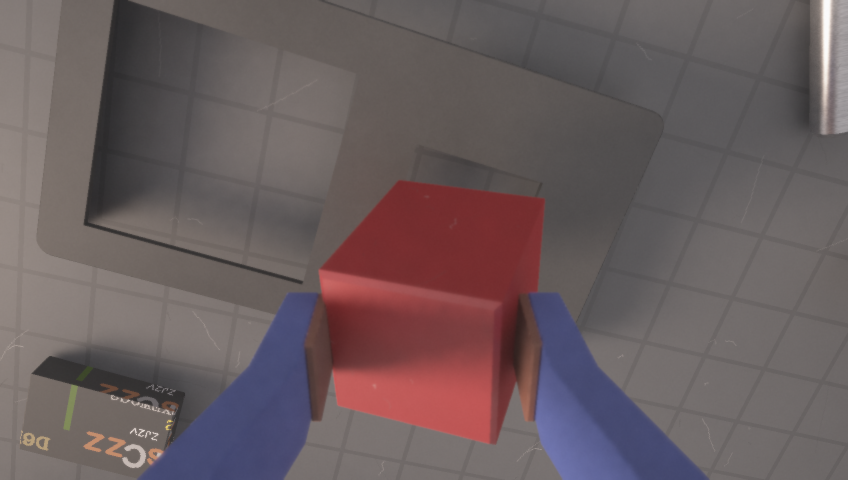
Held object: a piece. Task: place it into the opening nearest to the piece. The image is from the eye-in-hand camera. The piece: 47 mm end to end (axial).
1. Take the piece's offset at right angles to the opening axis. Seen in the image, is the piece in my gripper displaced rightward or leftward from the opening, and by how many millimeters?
Rightward, 1.1 mm
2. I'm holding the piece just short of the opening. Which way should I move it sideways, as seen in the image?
Left.
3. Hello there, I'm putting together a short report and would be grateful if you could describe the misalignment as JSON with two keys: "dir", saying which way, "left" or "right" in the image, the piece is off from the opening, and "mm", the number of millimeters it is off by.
{"dir": "right", "mm": 1.1}
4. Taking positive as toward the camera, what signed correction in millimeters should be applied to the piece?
-0.6 mm
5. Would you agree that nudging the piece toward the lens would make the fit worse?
Yes
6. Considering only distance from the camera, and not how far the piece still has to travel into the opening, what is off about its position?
It is too close to the camera
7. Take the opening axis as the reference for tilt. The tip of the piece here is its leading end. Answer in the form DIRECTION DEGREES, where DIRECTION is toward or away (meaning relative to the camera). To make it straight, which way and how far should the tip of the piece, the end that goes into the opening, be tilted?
away 5
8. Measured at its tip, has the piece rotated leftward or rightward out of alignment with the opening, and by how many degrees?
Rightward, 23°
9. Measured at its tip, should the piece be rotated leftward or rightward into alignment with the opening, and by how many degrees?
Leftward, 23°
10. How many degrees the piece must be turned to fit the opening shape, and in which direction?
18° clockwise
